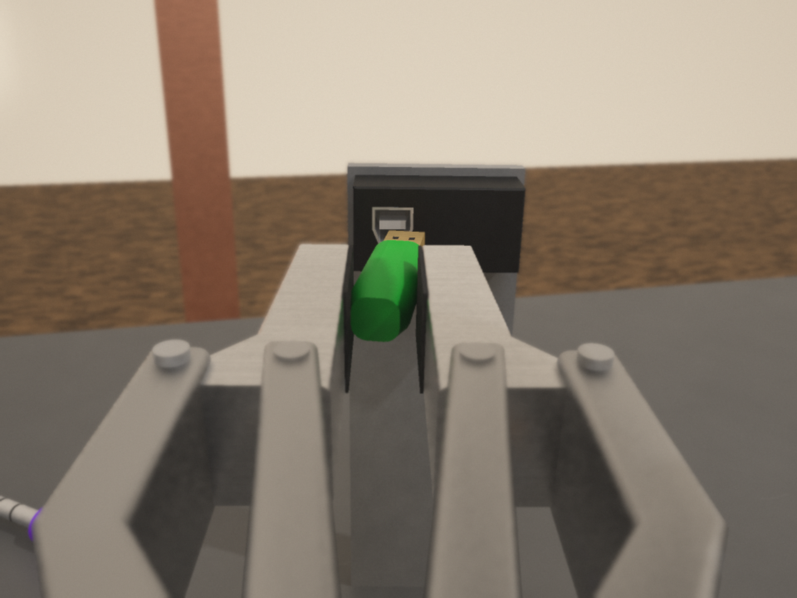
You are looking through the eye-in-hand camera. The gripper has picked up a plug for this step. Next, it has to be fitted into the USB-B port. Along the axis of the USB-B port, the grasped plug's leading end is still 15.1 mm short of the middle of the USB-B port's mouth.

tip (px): x=406, y=246
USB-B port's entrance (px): x=392, y=225
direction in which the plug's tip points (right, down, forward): [0.14, -0.36, 0.92]
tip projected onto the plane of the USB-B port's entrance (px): x=405, y=228
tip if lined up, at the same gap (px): x=393, y=244
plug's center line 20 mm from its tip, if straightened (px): x=409, y=276

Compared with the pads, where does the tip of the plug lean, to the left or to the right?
right

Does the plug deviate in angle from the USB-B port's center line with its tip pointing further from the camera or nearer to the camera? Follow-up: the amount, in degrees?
0 deg

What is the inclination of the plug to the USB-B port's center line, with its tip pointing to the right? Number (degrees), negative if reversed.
9

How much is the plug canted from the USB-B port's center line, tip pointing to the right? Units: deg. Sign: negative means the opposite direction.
9

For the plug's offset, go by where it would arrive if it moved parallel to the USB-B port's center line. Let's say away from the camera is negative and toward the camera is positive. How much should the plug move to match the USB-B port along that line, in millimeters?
+1 mm

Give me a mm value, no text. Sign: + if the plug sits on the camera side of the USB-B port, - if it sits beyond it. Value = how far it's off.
-1
